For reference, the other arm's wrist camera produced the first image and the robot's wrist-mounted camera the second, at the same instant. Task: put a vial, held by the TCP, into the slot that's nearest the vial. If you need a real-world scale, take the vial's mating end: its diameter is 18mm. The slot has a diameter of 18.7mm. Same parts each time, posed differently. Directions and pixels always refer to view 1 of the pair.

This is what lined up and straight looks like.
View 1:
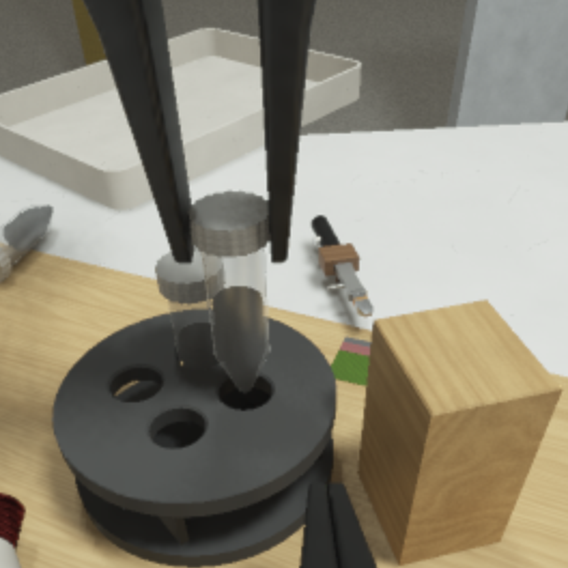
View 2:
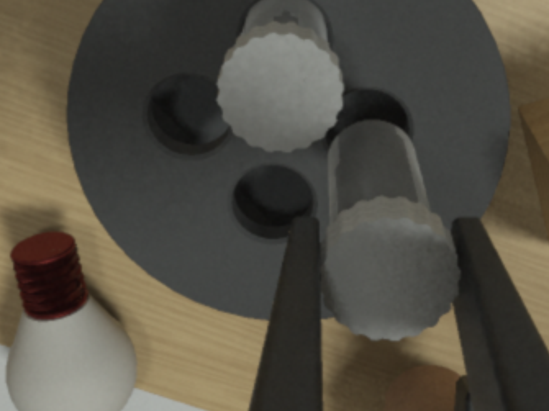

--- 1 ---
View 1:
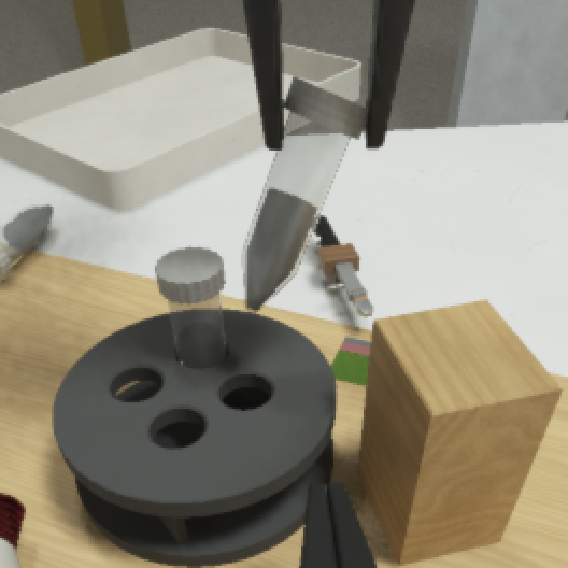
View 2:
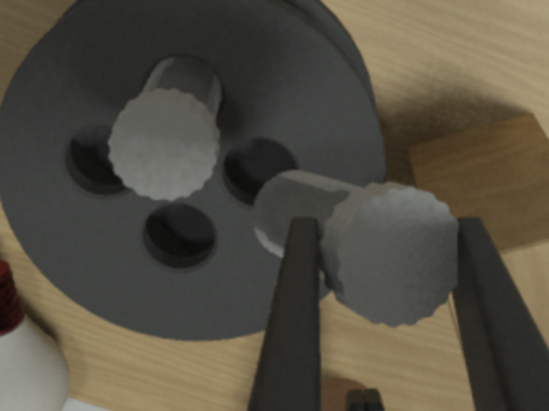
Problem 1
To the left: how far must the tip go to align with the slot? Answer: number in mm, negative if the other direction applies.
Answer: 4.1
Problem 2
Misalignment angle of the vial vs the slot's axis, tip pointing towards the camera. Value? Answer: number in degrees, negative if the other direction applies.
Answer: 14
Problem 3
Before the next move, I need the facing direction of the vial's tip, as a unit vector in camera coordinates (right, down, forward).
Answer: [-0.35, 0.80, 0.48]

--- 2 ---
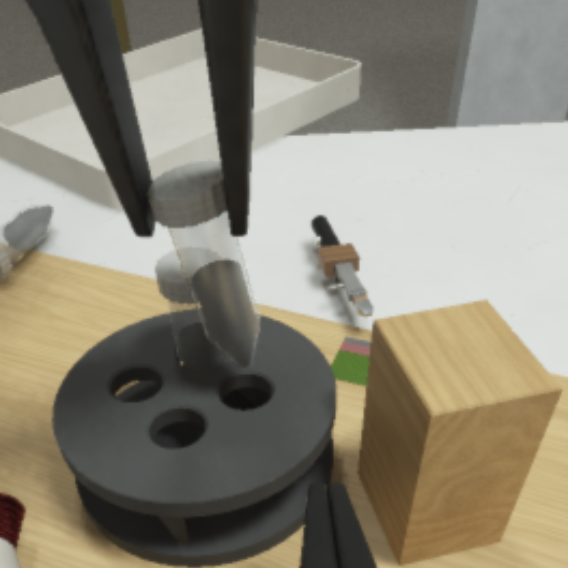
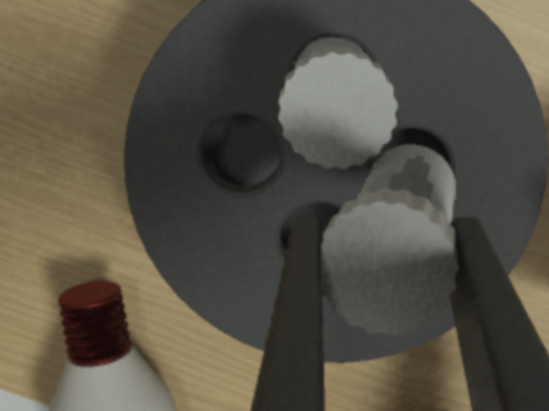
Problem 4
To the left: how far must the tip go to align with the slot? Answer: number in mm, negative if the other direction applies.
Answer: 0.8
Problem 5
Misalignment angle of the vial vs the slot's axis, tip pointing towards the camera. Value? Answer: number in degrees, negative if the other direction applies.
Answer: 2
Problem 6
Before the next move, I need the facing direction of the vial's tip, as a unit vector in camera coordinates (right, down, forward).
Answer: [0.22, 0.68, 0.70]

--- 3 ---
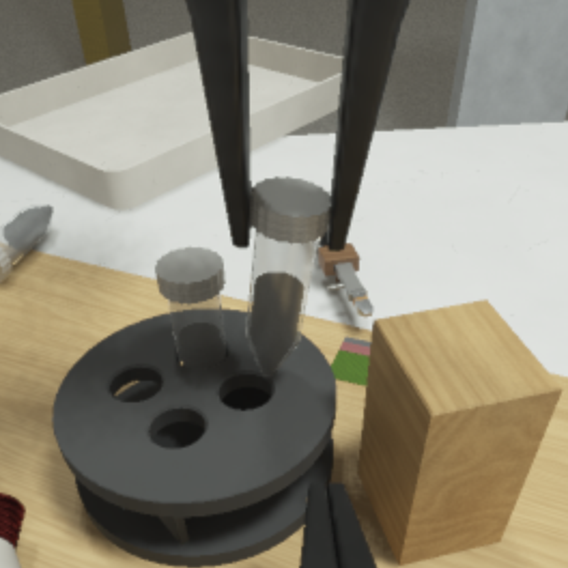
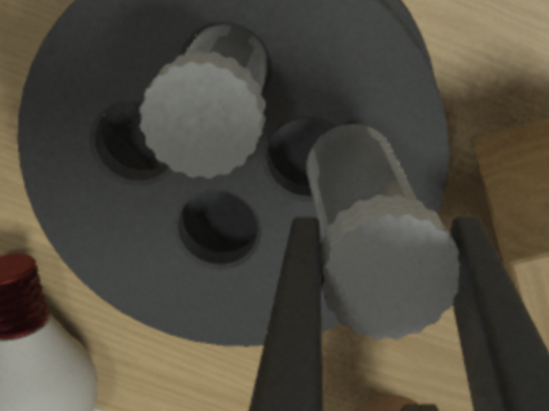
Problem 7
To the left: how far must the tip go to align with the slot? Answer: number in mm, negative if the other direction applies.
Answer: 8.0
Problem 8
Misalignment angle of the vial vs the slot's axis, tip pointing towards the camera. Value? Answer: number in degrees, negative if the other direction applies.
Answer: -1
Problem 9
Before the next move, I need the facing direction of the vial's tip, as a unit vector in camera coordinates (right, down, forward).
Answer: [-0.11, 0.67, 0.74]

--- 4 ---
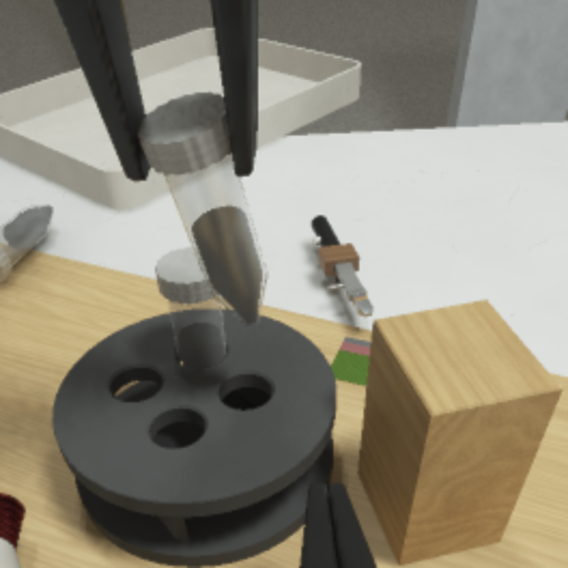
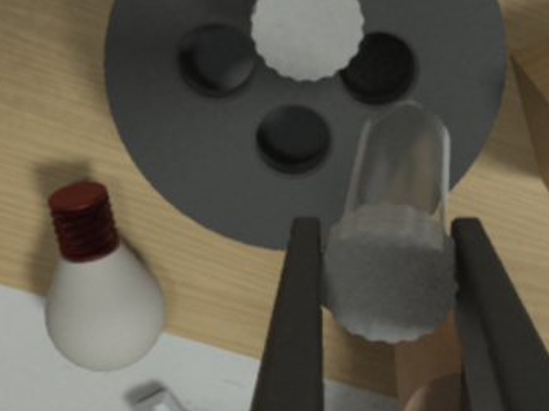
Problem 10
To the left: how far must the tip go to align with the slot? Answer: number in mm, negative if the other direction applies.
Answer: 3.9
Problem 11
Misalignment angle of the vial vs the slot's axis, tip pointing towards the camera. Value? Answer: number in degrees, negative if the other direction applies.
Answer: -5
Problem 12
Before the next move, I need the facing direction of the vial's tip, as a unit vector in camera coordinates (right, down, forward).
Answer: [0.23, 0.59, 0.78]

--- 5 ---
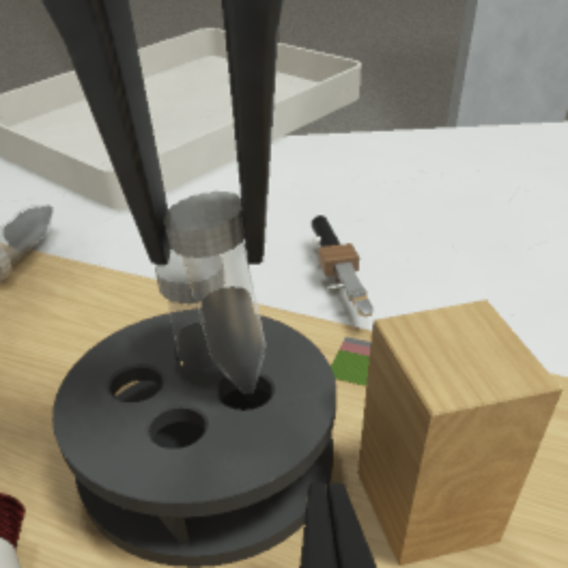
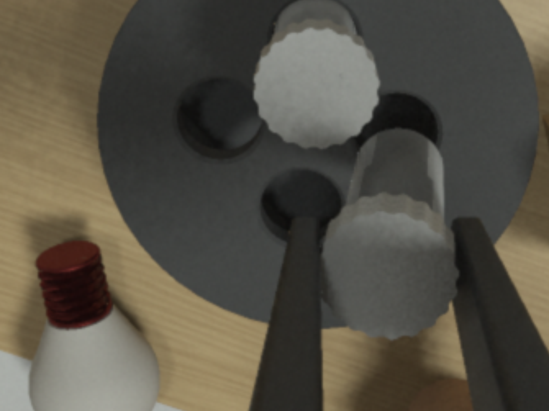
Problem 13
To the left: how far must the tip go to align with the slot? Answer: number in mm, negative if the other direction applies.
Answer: 0.9
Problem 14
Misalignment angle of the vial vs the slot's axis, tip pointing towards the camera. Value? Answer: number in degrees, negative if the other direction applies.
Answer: 2
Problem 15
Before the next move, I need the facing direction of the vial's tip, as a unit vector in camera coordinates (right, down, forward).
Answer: [0.16, 0.69, 0.71]
